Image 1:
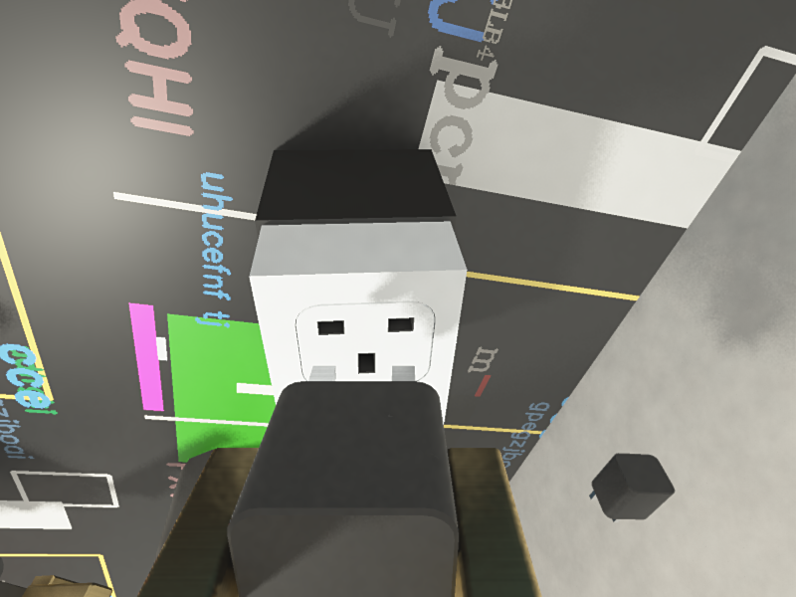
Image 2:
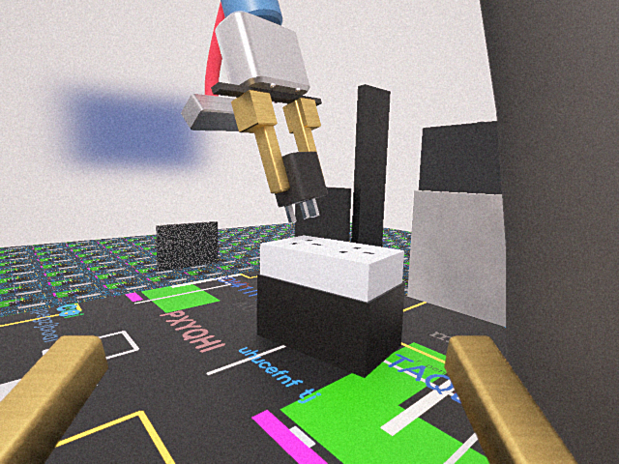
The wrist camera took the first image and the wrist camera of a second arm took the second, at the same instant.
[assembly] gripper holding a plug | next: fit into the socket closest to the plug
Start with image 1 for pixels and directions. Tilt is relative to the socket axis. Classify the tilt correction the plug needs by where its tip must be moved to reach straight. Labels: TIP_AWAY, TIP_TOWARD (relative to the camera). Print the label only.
TIP_TOWARD

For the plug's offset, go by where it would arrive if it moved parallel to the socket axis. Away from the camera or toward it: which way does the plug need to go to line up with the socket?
away

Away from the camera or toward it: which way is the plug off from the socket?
toward

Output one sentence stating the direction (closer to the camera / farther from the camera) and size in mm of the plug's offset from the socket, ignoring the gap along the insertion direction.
The plug is 2.0 mm closer to the camera.

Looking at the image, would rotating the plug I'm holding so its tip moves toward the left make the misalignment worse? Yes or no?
No

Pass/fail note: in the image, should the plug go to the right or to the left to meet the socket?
To the right

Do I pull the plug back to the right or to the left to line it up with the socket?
right

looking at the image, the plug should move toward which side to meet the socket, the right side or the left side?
the right side
